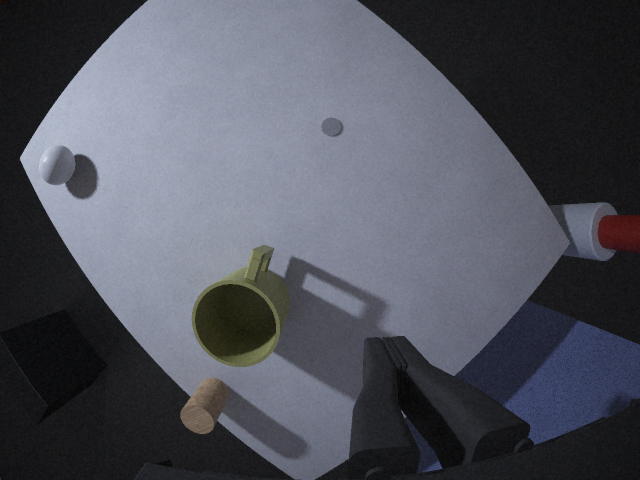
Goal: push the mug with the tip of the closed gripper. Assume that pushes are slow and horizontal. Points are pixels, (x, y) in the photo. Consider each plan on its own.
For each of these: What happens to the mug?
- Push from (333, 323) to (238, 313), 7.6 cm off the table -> It slides along with almost no turn.
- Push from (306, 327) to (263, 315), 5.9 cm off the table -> It slides along with almost no turn.
